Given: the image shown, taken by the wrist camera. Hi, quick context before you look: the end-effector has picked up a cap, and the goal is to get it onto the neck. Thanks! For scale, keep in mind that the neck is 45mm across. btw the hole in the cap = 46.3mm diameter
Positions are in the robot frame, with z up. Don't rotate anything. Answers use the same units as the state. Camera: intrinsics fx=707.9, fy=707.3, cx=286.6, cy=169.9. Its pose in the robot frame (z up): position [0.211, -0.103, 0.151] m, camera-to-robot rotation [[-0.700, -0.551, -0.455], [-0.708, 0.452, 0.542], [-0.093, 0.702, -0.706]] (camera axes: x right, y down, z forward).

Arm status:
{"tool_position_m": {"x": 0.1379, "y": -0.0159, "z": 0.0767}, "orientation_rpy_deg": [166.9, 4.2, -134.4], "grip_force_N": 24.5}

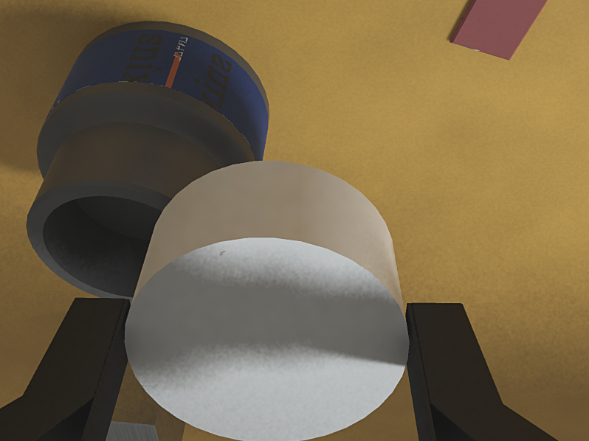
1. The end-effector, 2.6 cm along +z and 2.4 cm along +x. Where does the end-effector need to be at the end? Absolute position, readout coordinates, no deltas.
{"x": 0.1619, "y": -0.0159, "z": 0.1027}
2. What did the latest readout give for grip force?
24.5 N
